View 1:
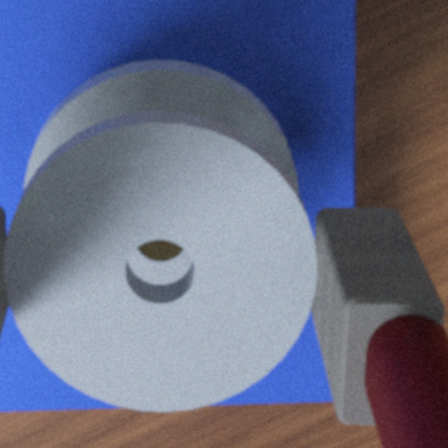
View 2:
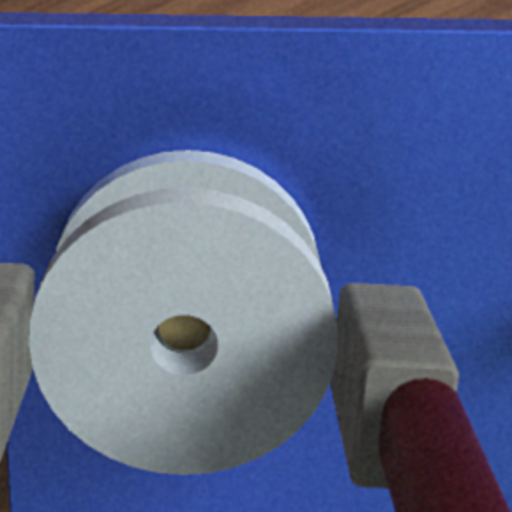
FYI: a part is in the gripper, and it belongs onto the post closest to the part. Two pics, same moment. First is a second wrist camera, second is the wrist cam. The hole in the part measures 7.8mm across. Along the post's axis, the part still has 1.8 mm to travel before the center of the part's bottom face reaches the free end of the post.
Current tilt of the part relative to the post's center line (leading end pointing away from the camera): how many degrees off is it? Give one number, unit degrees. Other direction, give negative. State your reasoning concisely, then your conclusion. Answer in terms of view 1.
Leading end at (160, 254)
10 mm back along its center line: (159, 294)
If it were straight, that would be at (159, 297)
The difference has a component of 3.0 px nearer to the camera
At about 8.4 px/mm, that's 3.0 / 8.4 = 0.4 mm
Its tail end leans asin(0.4 / 10) = 2° that way, so its leading end points further from the camera
Final answer: 2

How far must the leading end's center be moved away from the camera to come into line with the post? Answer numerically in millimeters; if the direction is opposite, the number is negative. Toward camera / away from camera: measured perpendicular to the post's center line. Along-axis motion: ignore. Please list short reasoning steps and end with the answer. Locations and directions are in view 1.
View 1: leading end at (160, 254), post at (160, 237)
View 2: leading end at (185, 324), post at (184, 327)
Let g be the gap along the axis, d the offset away from view 1's camera, and s the offset to the right in view 1
s ≈ 0.0 mm
In view 1 it looks 1.9 mm out along the axis: 0.44 g + 0.9 d = 1.9
In view 2 it looks -0.3 mm out along the axis: 0.46 g - 0.89 d = -0.3
Solving: g = 1.8 mm, d = 1.2 mm
Final answer: -1.2

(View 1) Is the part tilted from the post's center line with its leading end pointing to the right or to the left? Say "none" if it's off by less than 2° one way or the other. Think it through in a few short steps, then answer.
Leading end at (160, 254)
10 mm back along its center line: (159, 294)
If it were straight, that would be at (159, 297)
The difference has a component of 0.1 px to the left
At about 9.34 px/mm, that's 0.1 / 9.34 = 0.0 mm
Its tail end leans asin(0.0 / 10) = 0° that way
Final answer: none
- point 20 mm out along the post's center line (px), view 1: (159, 328)
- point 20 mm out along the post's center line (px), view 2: (179, 418)
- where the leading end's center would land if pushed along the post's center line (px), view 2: (185, 318)
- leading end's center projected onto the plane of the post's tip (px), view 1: (160, 247)

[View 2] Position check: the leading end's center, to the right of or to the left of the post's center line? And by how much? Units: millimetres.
0.0 mm
